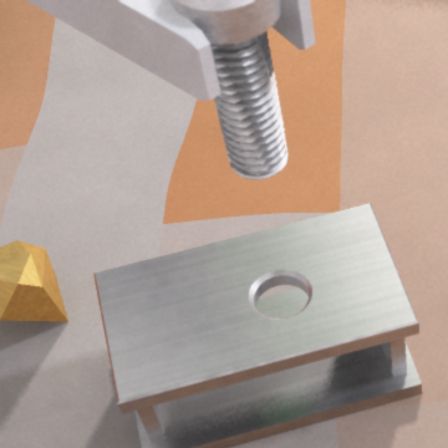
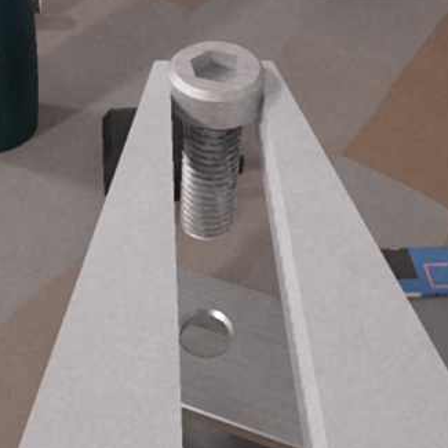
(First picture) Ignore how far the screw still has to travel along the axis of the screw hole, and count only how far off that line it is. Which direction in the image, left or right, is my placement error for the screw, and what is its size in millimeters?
Right, 1 mm
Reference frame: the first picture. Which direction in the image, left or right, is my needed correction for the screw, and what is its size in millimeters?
Left, 1 mm
